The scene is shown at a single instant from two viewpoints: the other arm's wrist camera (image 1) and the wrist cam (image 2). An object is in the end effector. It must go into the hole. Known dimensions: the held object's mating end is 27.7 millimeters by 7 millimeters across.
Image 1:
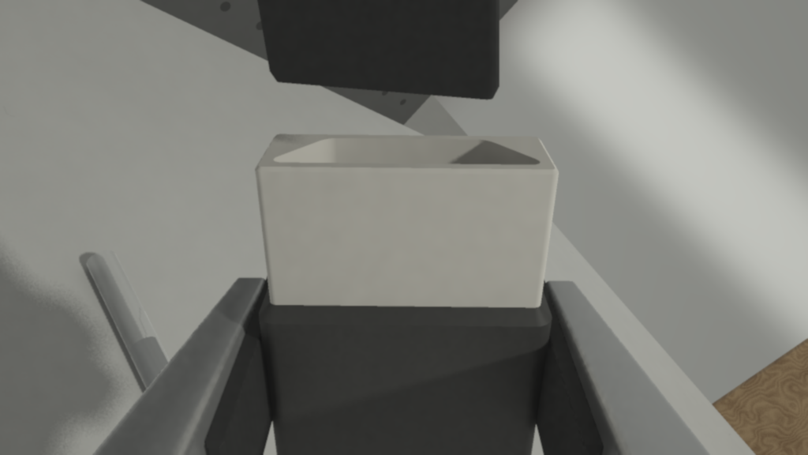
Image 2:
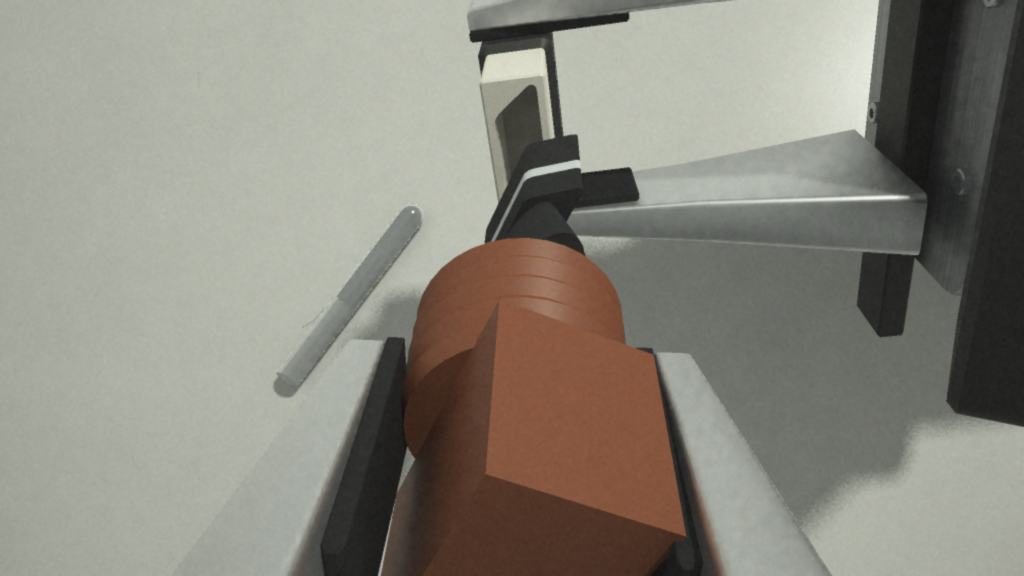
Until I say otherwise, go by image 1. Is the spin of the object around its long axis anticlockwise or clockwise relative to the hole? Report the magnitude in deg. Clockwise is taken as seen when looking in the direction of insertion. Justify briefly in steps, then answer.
Across its tip, its midline runs from [297, 75] to [500, 90]
Matched to the hole, that would run from [270, 90] to [509, 73]
So it's rolled about 31° clockwise
Answer: clockwise, 31°
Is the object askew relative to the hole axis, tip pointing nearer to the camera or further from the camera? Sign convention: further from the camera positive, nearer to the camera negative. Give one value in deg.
-1
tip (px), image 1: [388, 82]
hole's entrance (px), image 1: [406, 150]
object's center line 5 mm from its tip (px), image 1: [384, 33]
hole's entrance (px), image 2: [523, 166]
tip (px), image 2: [524, 194]
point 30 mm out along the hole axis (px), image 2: [519, 245]
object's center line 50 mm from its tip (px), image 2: [515, 402]
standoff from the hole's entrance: 7.6 mm
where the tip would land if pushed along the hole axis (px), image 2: [525, 176]
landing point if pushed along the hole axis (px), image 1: [389, 150]
